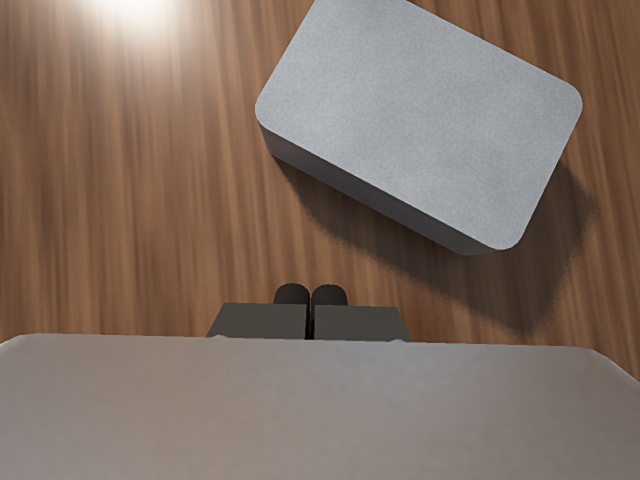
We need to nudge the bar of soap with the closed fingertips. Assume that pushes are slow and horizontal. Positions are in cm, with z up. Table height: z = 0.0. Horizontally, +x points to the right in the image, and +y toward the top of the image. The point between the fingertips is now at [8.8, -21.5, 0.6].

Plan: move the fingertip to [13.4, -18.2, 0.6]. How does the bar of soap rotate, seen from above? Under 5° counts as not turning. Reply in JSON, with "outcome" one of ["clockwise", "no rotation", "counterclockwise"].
{"outcome": "counterclockwise"}

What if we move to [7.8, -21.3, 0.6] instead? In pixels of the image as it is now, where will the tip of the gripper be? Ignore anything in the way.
[279, 292]

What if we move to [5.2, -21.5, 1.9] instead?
[185, 300]
